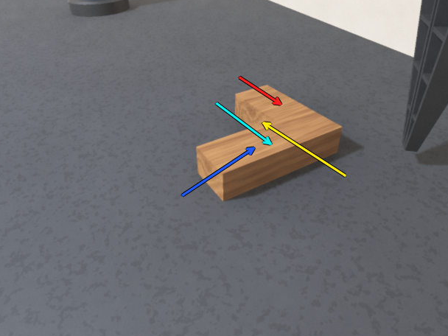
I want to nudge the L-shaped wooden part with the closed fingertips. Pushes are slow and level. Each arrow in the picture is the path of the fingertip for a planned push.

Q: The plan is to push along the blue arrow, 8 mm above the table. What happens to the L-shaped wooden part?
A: It slides along with almost no turn.

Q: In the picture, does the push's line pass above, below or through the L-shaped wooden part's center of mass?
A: Through it

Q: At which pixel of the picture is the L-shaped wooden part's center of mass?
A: (270, 135)

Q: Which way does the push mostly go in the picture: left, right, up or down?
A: right

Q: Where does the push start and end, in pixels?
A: From (182, 195) to (253, 148)
